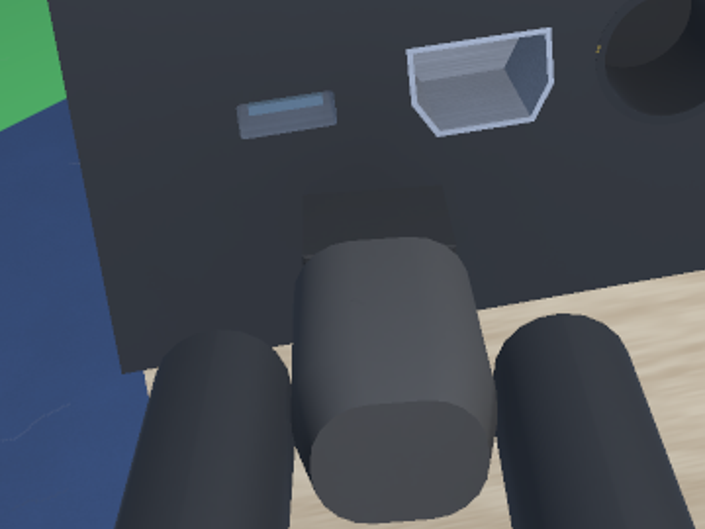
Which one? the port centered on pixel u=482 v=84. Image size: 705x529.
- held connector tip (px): (374, 230)
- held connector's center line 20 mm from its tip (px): (386, 333)
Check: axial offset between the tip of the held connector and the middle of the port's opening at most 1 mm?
no
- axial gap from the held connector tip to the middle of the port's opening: 8.1 mm
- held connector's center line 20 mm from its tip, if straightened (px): (401, 345)
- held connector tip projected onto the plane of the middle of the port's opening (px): (365, 193)
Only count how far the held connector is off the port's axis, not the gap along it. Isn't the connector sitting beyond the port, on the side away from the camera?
Yes
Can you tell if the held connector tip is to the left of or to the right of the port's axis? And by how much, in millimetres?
19.2 mm left
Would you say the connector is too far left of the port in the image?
Yes
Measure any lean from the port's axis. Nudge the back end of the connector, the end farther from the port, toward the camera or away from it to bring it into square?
Away from it
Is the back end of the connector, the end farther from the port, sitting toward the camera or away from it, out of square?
Toward the camera
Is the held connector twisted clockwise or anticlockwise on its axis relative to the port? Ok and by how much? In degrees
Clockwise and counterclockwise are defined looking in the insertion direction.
3.2° clockwise
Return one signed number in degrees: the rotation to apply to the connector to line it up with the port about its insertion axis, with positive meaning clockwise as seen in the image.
-3.2
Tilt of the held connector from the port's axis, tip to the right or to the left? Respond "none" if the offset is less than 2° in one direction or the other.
right
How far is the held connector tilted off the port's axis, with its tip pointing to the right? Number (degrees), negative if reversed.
3.2
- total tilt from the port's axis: 6.6°
